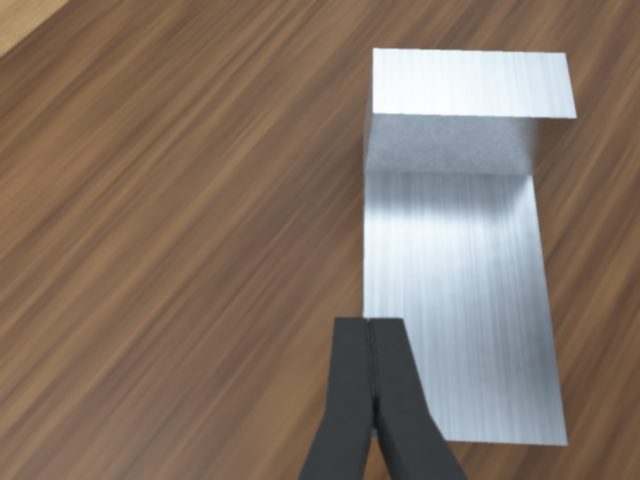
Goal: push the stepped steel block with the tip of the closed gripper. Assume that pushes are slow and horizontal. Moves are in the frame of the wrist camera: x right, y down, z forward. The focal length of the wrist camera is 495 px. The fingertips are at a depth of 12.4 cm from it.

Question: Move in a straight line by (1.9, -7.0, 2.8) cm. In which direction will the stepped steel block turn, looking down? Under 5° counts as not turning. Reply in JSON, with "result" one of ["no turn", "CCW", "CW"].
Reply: {"result": "CW"}
